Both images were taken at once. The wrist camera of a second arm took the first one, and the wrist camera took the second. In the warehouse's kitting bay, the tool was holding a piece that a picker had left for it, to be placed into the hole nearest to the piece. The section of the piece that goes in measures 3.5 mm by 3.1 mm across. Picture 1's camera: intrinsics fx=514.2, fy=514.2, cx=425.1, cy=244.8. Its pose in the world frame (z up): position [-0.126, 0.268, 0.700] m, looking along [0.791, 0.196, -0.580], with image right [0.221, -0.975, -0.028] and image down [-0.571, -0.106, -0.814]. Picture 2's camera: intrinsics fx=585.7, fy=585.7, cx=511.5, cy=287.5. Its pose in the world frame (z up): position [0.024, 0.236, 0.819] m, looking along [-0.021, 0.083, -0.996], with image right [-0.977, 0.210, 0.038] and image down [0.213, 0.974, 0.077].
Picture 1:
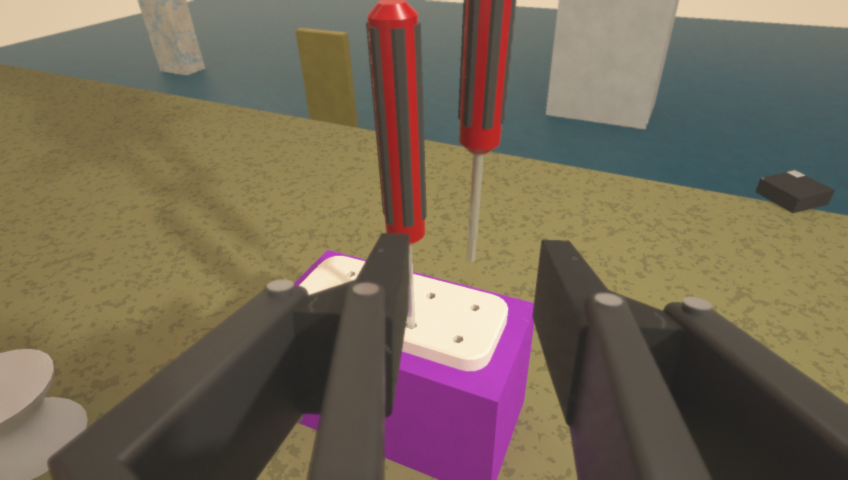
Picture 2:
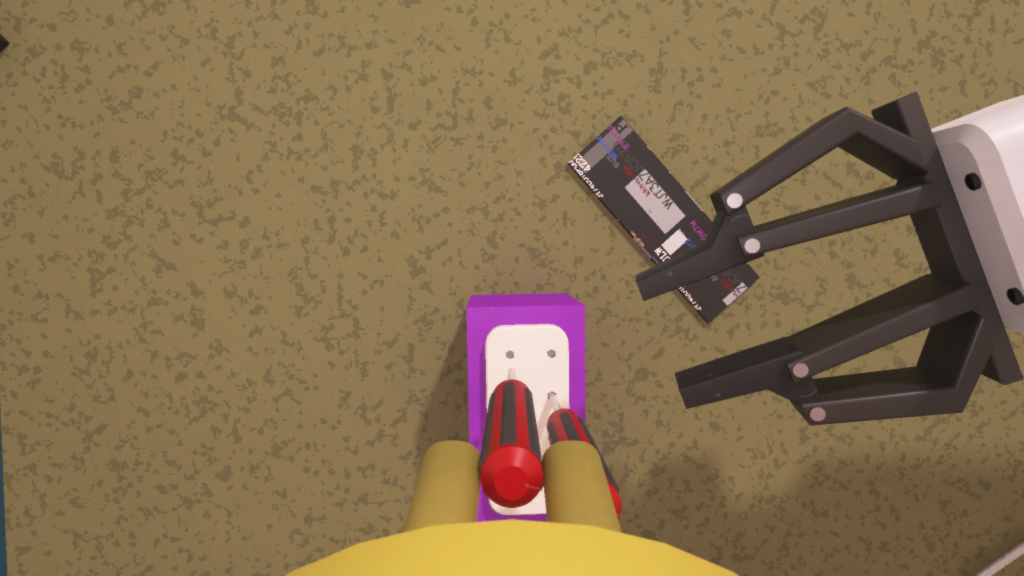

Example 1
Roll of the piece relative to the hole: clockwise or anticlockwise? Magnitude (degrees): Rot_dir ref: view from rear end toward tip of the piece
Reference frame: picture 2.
Unclear from this view: probably between 25° clockwise and 5° anticlockwise. A closer look or another angle would help.
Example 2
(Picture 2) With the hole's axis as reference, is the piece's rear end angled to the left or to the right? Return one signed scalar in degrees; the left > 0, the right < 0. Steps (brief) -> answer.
Tip at (511,371)
50 mm back along its center line: (511,401)
If it were straight, that would be at (517,405)
The difference has a component of 5.8 px to the left
At about 3.1 px/mm, that's 5.8 / 3.1 = 1.9 mm
Its rear end leans asin(1.9 / 50) = 2° that way, so its tip points to the right
=> 2
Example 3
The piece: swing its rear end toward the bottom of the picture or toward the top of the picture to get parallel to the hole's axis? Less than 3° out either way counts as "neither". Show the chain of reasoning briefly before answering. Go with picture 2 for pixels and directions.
Tip at (511,371)
50 mm back along its center line: (511,401)
If it were straight, that would be at (517,405)
The difference has a component of 3.8 px toward the top of the picture
At about 3.04 px/mm, that's 3.8 / 3.04 = 1.2 mm
Its rear end leans asin(1.2 / 50) = 1° that way, so its tip points toward the bottom of the picture
=> neither
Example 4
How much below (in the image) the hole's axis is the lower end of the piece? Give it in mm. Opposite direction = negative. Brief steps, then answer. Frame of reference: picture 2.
Tip at (511,371), hole at (510,355)
Gap along the axis ≈ 23.1 mm
Pushed straight in, it lands at (509,359)
Its miss has a component of 4.8 px toward the bottom of the picture
Scale that way ≈ 2.21 px/mm
Offset = 4.8 / 2.21 = 2.2 mm
=> 2.2
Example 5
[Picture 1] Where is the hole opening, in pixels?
(474,307)
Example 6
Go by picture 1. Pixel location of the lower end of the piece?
(470,259)
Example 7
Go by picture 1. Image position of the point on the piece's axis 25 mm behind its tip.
(475,201)
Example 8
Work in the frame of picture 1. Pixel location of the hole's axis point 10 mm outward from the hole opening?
(475,288)
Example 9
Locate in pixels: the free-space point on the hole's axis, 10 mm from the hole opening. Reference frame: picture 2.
(510,359)
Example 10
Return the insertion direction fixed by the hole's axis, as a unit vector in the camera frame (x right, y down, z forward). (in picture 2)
[-0.04, -0.08, 1.00]
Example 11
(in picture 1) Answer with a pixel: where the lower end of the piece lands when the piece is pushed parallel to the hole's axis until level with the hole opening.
(469,305)
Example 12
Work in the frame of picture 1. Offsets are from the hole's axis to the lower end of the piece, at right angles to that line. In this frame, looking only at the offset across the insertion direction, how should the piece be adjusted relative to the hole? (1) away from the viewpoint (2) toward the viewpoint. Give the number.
2
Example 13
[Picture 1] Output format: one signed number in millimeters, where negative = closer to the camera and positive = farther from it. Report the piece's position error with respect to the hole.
0.7
